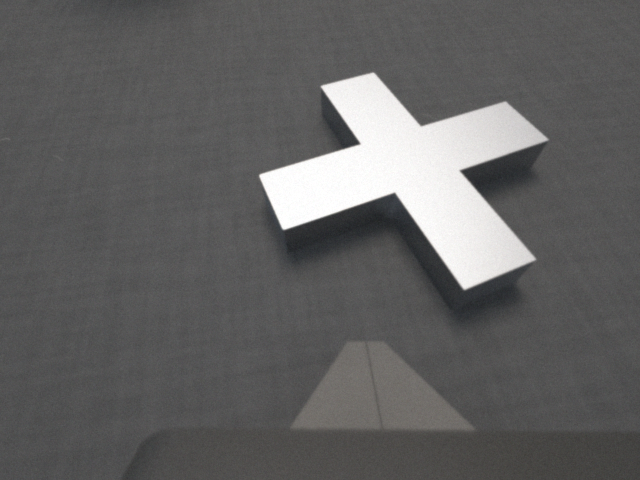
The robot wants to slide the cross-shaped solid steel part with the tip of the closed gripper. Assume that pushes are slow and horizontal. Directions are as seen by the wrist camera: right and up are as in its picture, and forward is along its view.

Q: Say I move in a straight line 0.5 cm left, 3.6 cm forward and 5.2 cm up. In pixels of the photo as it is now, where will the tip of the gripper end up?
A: (338, 176)

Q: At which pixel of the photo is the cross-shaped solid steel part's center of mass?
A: (405, 171)

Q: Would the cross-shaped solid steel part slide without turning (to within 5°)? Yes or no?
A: No
